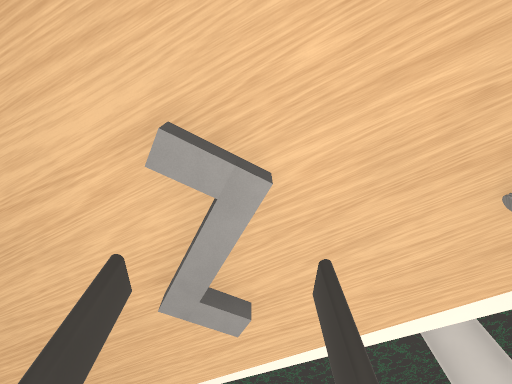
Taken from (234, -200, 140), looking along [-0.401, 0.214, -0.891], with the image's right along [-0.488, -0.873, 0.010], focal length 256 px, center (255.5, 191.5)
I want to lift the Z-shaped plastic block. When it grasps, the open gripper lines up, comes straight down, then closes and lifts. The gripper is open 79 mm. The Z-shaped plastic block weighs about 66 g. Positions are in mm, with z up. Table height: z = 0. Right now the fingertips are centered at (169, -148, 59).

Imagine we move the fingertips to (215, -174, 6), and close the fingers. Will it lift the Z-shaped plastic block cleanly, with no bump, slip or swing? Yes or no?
No

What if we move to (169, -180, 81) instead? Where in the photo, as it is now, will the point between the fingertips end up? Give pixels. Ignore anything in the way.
(298, 288)
